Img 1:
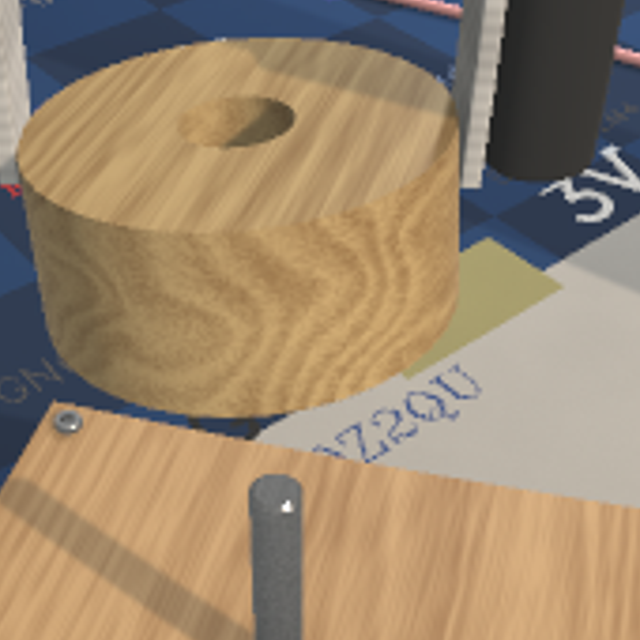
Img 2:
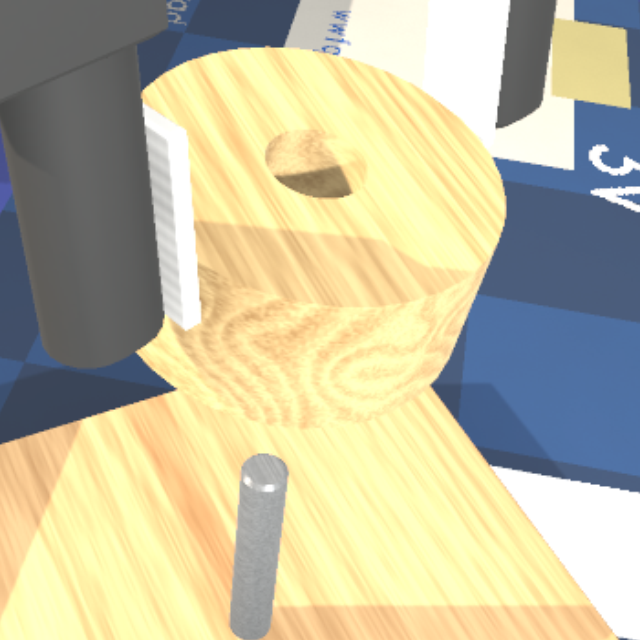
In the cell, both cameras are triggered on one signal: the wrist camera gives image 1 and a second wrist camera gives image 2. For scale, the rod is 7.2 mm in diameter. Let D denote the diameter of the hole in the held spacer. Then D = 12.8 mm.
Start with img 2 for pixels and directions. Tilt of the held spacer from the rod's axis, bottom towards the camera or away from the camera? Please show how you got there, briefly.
If it were straight, the held spacer would be seen about 47° from end-on
It's seen about 45° from end-on
Its upper end leans 47 - 45 = 2° towards the camera, so its bottom points away from the camera
Final answer: away
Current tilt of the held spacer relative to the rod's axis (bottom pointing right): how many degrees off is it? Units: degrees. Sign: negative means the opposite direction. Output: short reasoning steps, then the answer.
Bottom at [284, 286]
20 mm back along its center line: [314, 173]
If it were straight, that would be at [296, 166]
The difference has a component of 18.3 px right
At about 8.19 px/mm, that's 18.3 / 8.19 = 2.2 mm
Its upper end leans asin(2.2 / 20) = 6° that way, so its bottom points left
Final answer: -6
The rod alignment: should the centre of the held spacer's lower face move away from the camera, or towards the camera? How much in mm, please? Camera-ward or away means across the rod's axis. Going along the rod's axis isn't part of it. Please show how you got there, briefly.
Img 2: bottom at [284, 286], rod at [265, 469]
Img 1: bottom at [251, 291], rod at [275, 489]
Let g be the gap along the axis, d the offset away from img 2's camera, and s the offset to the right in img 2
s ≈ 0.2 mm
In img 2 it looks 24.1 mm out along the axis: 0.62 g + 0.78 d = 24.1
In img 1 it looks 22.6 mm out along the axis: 0.68 g - 0.5 d + 0.53 s = 22.6
Solving: g = 35.2 mm, d = 2.9 mm
Final answer: towards, 2.9 mm
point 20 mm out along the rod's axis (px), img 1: [273, 378]
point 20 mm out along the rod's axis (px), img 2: [273, 379]
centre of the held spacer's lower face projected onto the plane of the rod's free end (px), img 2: [268, 454]
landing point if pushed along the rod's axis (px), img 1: [258, 500]
